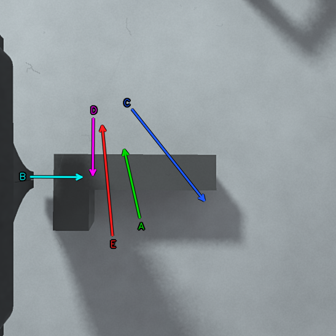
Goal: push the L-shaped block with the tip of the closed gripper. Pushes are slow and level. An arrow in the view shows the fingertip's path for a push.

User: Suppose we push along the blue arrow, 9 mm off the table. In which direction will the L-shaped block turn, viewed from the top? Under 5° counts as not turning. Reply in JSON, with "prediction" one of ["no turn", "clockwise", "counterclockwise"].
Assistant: {"prediction": "clockwise"}
